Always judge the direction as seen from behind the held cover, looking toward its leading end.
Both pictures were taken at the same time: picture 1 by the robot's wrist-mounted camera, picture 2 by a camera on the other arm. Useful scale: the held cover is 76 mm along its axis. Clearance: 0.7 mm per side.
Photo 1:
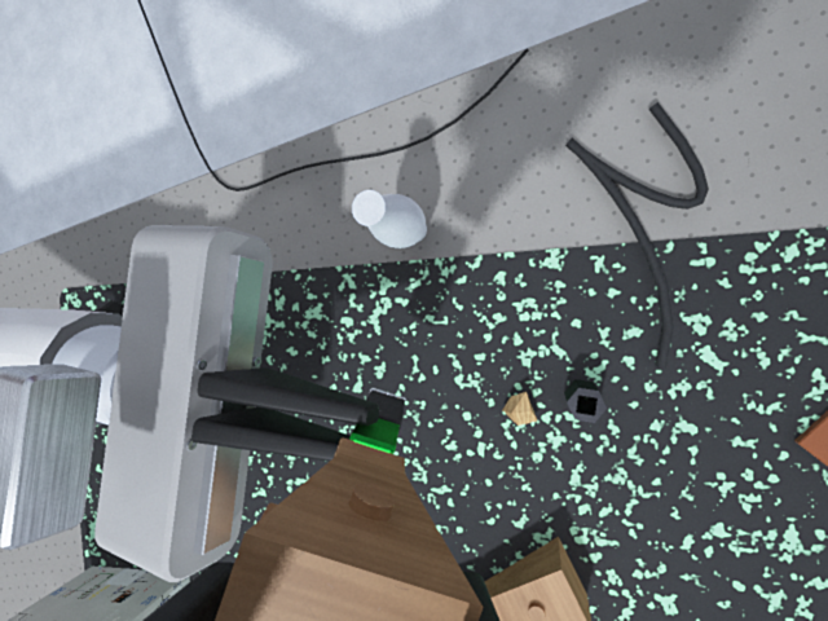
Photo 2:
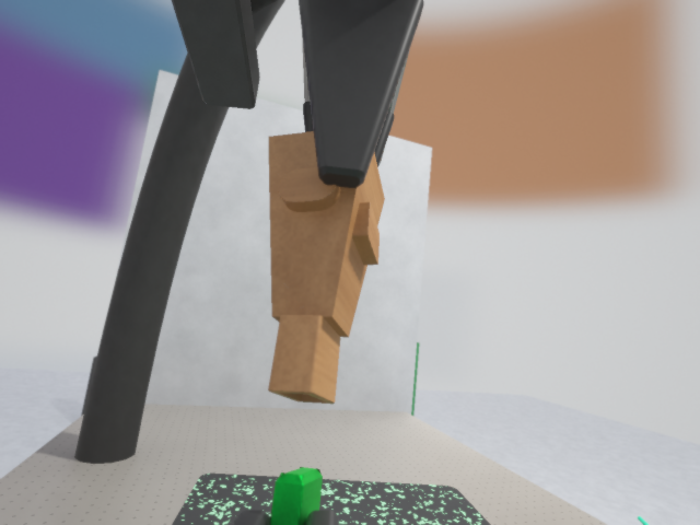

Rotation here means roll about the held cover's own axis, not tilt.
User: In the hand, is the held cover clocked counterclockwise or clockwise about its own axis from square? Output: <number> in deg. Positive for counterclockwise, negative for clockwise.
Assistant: -17.6
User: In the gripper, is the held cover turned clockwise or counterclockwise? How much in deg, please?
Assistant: Clockwise, 17.6°
